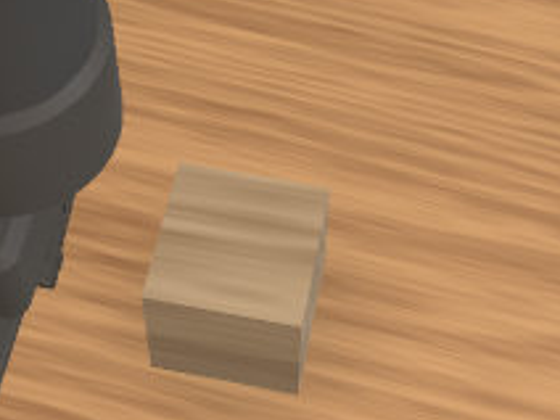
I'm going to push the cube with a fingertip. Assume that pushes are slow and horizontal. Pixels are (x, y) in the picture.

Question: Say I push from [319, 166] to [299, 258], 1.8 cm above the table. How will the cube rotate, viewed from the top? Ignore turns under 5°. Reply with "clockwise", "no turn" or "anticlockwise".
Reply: clockwise
